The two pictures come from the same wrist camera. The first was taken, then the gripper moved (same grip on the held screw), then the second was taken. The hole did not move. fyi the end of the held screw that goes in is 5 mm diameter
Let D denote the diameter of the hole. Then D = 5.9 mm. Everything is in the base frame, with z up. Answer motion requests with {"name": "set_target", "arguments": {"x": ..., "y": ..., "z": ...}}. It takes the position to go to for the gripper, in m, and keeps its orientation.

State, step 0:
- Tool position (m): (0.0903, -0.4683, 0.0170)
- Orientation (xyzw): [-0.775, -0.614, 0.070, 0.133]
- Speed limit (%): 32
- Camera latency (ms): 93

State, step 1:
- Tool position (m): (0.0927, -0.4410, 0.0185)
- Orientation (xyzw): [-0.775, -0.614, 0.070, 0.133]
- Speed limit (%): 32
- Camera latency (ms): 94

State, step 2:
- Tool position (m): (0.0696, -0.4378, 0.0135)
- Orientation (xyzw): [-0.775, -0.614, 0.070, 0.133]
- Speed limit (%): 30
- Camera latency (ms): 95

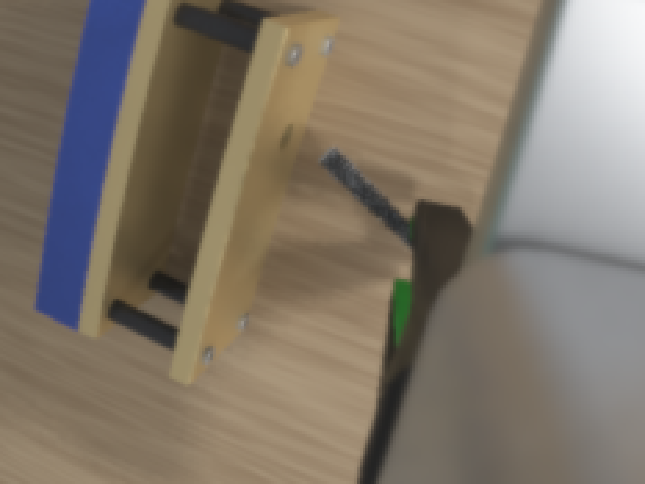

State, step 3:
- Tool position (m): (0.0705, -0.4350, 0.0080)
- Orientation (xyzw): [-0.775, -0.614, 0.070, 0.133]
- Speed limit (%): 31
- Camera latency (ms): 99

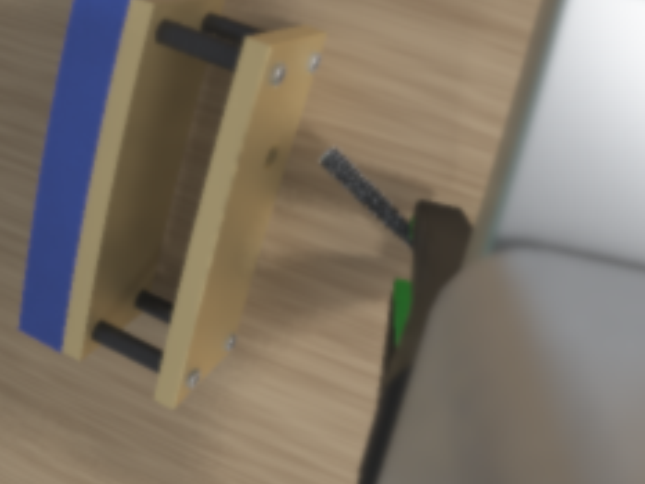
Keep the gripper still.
{"name": "set_target", "arguments": {"x": 0.0705, "y": -0.4350, "z": 0.0080}}
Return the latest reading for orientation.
[-0.775, -0.614, 0.070, 0.133]
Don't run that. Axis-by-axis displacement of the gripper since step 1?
(-0.0222, 0.0060, -0.0105)
